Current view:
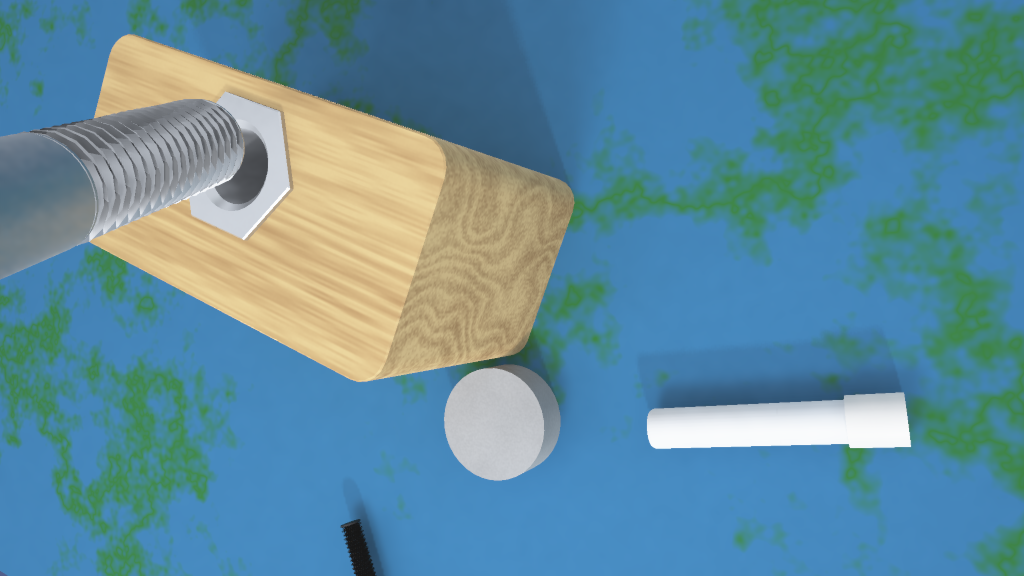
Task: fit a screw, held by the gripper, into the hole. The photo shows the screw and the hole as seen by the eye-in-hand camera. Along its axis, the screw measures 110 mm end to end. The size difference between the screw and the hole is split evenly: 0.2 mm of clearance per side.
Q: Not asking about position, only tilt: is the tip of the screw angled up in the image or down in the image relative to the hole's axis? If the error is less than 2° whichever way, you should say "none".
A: up

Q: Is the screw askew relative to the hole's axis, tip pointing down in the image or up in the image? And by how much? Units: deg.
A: up, 15°

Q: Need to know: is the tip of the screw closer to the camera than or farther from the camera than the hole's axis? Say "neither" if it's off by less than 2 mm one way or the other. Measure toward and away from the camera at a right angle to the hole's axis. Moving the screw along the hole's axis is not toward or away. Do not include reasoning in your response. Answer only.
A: closer

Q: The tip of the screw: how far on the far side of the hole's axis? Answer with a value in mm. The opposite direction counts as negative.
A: -16.7

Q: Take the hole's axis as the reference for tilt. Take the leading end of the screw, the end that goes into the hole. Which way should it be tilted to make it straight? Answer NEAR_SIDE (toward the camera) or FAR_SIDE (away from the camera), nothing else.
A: NEAR_SIDE

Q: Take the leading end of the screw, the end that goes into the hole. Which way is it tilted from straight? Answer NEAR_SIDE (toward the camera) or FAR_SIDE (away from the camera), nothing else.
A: FAR_SIDE

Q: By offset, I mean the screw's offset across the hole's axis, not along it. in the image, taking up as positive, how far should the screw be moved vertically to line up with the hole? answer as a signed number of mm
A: -4.2 mm

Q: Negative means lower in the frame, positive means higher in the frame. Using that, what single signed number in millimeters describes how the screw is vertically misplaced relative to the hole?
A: +4.2 mm
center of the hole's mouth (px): [233, 165]
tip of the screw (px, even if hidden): [204, 141]
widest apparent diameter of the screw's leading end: 84 px
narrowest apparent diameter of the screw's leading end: 72 px
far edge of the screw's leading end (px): [166, 138]
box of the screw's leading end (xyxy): [166, 101, 243, 181]
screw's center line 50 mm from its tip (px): [61, 186]
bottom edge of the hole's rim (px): [227, 202]
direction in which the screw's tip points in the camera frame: [0.11, -0.33, 0.94]
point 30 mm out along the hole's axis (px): [135, 146]
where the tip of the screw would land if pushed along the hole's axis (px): [283, 158]
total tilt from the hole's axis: 27°
